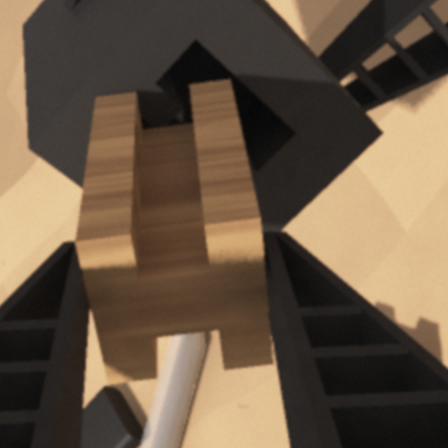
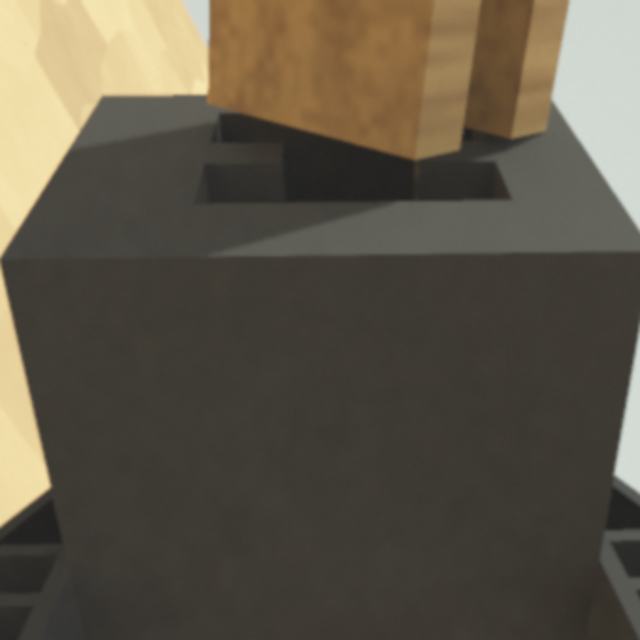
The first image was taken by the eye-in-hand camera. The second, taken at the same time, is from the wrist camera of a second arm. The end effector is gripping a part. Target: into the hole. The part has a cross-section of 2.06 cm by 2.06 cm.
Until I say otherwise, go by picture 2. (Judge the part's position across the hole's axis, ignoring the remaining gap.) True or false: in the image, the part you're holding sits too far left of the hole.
False
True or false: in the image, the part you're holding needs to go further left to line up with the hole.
True
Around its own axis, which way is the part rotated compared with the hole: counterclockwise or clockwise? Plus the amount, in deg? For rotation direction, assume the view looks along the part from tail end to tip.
Clockwise, 39°
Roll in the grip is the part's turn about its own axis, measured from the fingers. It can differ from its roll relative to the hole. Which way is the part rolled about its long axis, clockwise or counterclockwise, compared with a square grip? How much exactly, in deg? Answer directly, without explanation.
Counterclockwise, 5°
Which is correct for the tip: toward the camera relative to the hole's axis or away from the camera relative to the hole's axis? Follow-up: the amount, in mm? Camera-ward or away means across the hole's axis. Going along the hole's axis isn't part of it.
Away, 3.4 mm
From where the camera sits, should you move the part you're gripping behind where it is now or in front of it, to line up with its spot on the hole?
In front
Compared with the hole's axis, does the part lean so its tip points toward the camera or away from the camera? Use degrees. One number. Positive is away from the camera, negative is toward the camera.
-5
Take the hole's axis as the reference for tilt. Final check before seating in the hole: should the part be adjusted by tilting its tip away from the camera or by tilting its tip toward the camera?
It should be adjusted by tilting its tip 5° away from the camera.
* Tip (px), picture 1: (172, 150)
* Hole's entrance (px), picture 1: (196, 141)
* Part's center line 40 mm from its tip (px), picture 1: (178, 287)
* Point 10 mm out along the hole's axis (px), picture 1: (208, 168)
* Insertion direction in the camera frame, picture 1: [-0.17, -0.56, 0.81]
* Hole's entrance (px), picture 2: (350, 151)
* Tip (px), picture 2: (382, 117)
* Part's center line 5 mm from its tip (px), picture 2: (388, 53)
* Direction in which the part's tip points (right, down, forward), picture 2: [-0.11, 0.85, 0.52]
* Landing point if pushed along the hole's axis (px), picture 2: (381, 139)
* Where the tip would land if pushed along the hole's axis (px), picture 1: (170, 145)
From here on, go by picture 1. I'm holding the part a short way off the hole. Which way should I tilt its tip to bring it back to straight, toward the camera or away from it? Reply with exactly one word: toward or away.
toward
